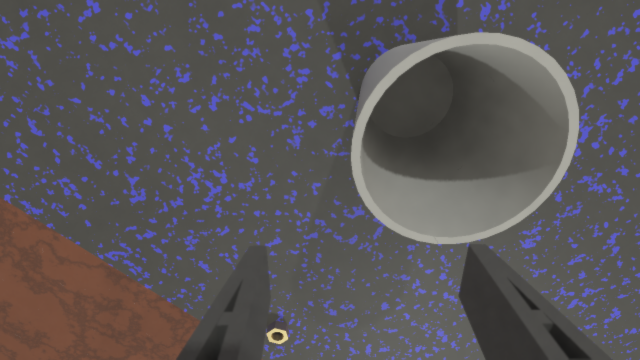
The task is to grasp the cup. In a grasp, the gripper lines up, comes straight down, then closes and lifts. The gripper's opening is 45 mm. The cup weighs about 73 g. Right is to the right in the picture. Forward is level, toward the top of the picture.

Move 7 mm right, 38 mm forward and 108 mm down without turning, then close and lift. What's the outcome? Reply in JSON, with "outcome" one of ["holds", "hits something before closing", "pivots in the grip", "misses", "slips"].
{"outcome": "hits something before closing"}

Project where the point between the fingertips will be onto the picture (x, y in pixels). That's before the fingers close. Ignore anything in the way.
[360, 47]
